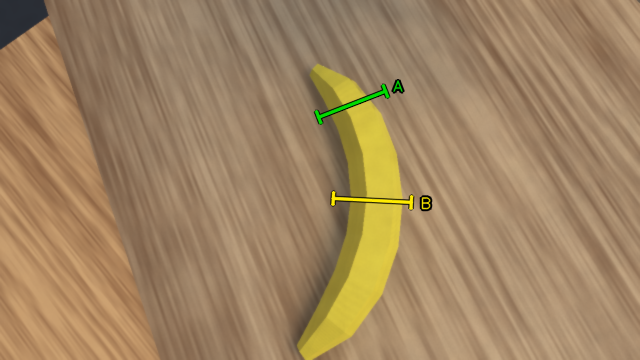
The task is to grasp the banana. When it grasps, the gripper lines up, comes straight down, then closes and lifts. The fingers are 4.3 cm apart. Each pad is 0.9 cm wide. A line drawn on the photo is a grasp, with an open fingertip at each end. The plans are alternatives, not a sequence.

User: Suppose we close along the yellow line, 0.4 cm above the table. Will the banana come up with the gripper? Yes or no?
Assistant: Yes

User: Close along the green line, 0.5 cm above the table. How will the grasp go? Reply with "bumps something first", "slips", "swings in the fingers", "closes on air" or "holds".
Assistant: holds
